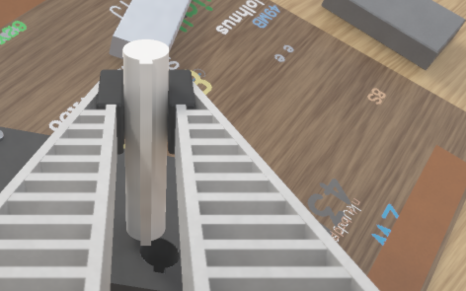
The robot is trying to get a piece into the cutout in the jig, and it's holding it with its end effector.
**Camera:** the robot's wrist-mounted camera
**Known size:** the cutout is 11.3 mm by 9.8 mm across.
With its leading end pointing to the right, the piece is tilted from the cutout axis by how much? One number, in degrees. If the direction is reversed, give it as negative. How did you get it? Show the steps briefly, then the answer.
Leading end at x=145, y=227
30 mm back along its center line: x=145, y=125
If it were straight, that would be at x=171, y=128
The difference has a component of 25.7 px to the left
At about 4.49 px/mm, that's 25.7 / 4.49 = 5.7 mm
Its rear end leans asin(5.7 / 30) = 11° that way, so its leading end points to the right
So: 11

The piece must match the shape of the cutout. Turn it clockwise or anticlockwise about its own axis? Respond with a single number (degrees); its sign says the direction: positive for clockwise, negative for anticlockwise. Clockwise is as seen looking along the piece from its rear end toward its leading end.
2

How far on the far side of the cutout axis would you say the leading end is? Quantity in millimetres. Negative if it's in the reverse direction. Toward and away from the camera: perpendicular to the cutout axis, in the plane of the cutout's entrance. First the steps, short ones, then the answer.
Leading end at x=145, y=227, cutout at x=159, y=252
Gap along the axis ≈ 4.0 mm
Pushed straight in, it lands at x=142, y=239
Its miss has a component of 7.8 px further from the camera
Scale that way ≈ 2.88 px/mm
Offset = 7.8 / 2.88 = 2.7 mm
So: 2.7

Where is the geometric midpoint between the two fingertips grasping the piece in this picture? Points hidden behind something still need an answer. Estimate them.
x=145, y=93

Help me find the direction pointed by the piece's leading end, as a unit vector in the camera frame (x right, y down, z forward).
[0.00, 0.87, 0.49]

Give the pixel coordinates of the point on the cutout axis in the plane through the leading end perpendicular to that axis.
x=162, y=240

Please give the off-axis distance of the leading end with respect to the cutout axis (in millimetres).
5.6 mm
